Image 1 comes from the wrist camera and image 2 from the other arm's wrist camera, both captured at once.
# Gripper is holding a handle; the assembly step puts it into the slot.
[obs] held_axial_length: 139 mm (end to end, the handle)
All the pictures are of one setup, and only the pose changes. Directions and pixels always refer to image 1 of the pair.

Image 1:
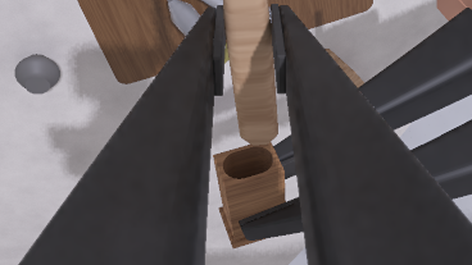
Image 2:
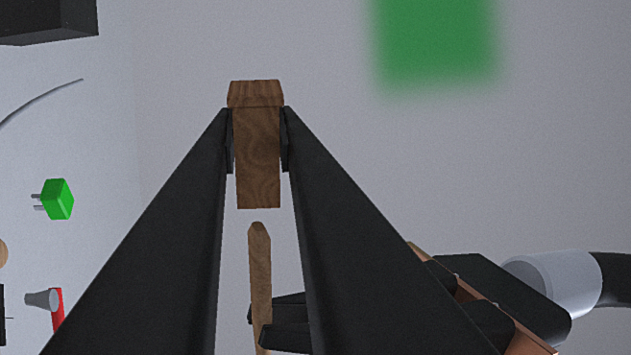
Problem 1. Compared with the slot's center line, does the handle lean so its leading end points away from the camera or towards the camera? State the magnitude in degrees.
0.2° away
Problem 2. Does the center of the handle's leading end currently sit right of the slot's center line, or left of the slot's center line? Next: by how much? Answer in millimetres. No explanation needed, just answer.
4.6 mm right
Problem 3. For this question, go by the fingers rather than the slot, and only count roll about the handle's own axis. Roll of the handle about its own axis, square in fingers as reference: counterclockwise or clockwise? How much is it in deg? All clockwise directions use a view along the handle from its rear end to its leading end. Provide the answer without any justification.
0.0°
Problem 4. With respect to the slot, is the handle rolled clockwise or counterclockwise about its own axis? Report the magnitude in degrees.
16.7° clockwise
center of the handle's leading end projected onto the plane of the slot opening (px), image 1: (261, 157)
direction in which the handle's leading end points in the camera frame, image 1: [0.06, 0.79, 0.61]

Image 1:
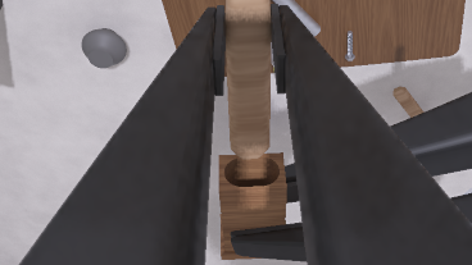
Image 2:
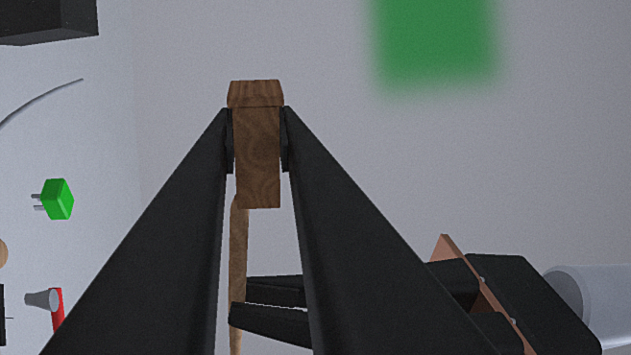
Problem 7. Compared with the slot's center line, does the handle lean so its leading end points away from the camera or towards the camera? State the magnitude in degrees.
4.3° towards
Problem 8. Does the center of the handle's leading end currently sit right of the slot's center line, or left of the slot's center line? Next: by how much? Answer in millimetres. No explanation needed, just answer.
0.3 mm left
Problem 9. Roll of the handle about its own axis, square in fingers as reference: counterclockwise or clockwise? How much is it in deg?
3.9° counterclockwise
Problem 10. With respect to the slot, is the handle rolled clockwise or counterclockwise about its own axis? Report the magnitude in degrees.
2.9° counterclockwise
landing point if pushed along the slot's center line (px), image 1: (250, 155)
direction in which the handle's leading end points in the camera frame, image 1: [0.00, 0.86, 0.50]

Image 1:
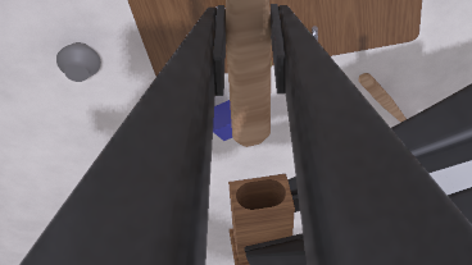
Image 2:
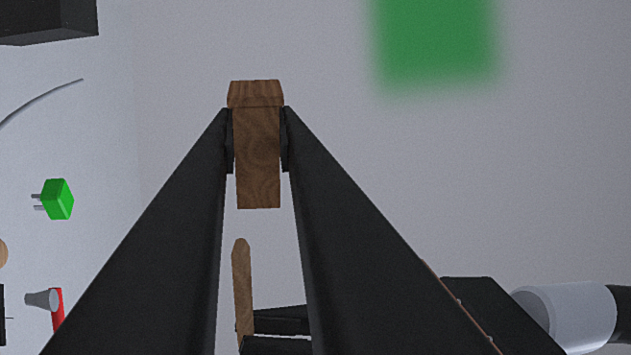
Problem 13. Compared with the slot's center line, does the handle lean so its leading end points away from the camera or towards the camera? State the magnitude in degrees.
0.0°
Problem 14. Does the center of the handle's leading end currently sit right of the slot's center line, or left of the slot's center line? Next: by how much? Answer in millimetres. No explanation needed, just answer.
2.5 mm left
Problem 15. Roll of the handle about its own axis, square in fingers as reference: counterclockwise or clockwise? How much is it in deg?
13.6° counterclockwise
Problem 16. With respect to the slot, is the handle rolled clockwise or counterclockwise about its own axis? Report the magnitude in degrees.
5.7° counterclockwise
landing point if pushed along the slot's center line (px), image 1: (253, 176)
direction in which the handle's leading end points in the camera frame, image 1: [0.01, 0.80, 0.60]

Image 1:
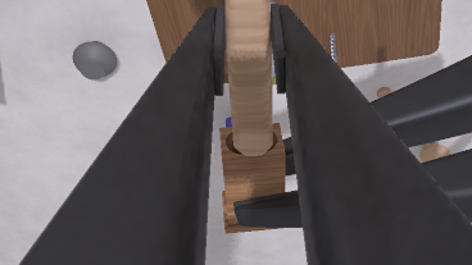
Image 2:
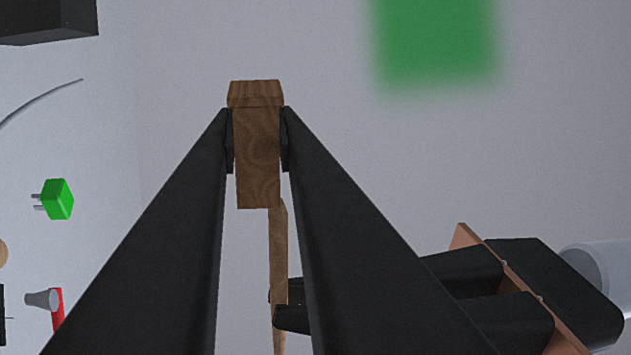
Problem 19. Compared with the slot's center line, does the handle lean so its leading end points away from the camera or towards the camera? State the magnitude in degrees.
0.0°
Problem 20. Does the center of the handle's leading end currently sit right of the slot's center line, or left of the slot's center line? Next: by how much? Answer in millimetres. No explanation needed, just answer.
0.5 mm right
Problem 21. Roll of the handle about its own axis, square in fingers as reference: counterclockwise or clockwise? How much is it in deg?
0.0°
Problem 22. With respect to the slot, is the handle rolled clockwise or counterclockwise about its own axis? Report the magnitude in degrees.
4.2° clockwise
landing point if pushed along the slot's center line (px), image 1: (253, 156)
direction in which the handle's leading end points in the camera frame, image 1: [0.02, 0.85, 0.53]

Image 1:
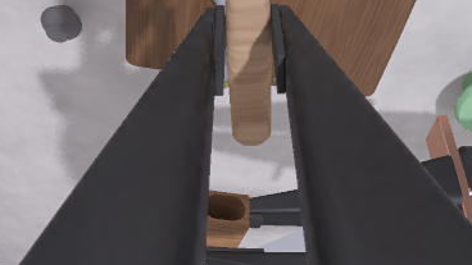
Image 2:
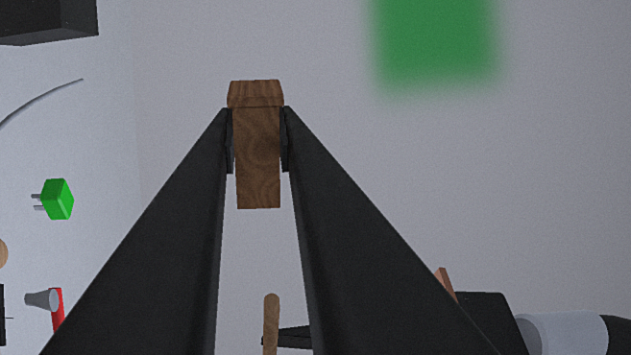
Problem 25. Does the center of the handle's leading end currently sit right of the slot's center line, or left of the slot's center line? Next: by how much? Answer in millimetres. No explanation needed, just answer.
1.4 mm left
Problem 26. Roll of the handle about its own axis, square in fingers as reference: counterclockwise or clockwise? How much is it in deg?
1.7° counterclockwise
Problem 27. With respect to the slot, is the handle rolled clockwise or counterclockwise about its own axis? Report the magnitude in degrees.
1.8° counterclockwise
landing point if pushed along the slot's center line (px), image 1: (216, 215)
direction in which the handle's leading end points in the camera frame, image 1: [0.01, 0.80, 0.60]
